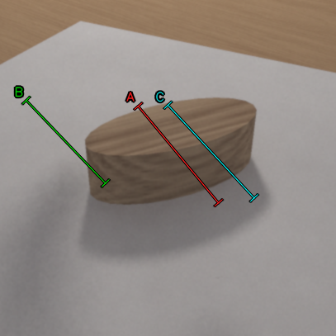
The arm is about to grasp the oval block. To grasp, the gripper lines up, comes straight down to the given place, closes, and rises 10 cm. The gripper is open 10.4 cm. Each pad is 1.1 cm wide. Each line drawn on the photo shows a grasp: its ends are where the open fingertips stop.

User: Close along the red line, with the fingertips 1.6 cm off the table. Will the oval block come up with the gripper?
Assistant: Yes.
